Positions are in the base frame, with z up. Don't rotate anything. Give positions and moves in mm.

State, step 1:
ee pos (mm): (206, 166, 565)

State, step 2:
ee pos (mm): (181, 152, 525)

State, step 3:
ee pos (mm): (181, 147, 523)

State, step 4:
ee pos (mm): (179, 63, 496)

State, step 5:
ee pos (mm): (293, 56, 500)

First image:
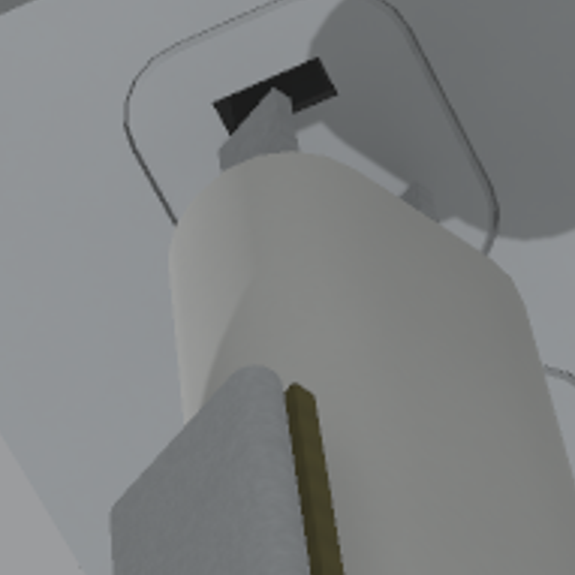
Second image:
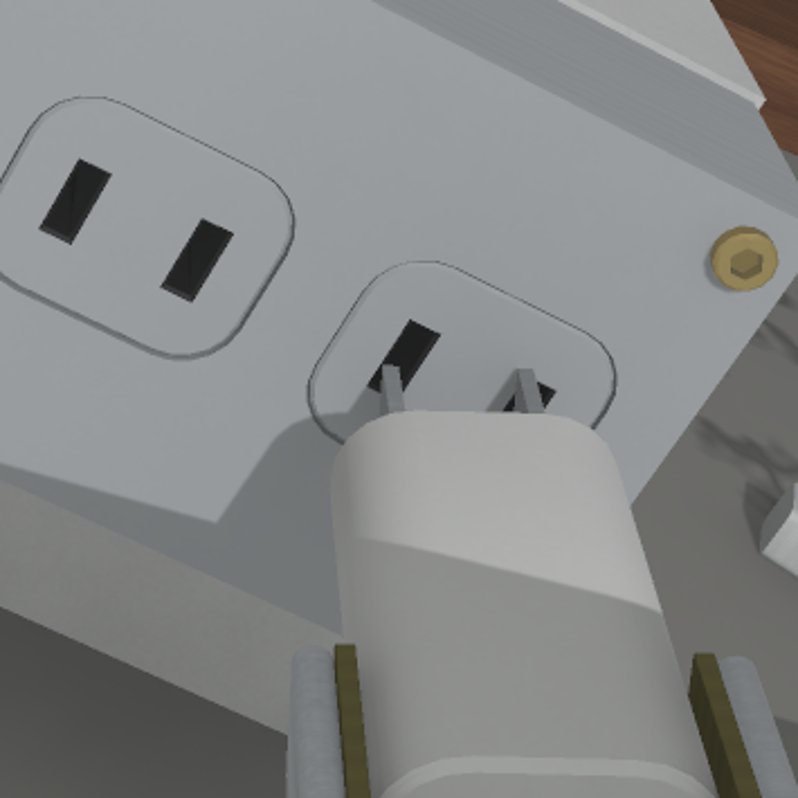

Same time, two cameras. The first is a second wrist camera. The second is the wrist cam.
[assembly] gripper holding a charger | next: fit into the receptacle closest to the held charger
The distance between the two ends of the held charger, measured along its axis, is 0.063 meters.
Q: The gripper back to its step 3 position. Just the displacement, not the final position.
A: (-112, 91, 23)
